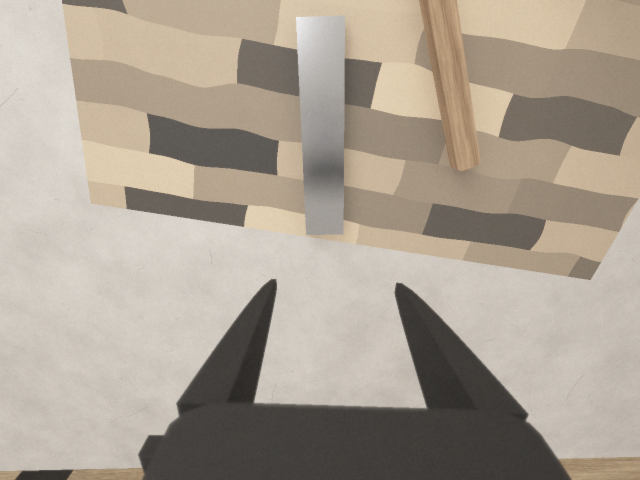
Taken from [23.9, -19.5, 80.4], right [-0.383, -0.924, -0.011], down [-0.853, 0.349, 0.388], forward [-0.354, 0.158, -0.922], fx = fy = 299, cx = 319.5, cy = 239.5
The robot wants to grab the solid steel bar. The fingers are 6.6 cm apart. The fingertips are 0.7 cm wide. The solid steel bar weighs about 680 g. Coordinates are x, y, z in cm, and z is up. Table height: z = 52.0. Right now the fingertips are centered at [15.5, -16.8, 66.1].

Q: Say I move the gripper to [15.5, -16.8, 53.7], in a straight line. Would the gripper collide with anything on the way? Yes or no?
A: No

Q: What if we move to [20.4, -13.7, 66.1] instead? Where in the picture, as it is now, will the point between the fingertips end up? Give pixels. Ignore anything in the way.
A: [246, 230]

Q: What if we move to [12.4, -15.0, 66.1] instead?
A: [327, 336]

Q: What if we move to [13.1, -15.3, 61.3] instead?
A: [326, 284]

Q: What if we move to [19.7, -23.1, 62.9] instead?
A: [409, 161]

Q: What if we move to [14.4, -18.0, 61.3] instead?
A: [355, 257]

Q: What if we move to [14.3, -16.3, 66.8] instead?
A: [336, 313]

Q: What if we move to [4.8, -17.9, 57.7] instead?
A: [385, 325]

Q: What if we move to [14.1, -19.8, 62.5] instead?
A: [383, 259]
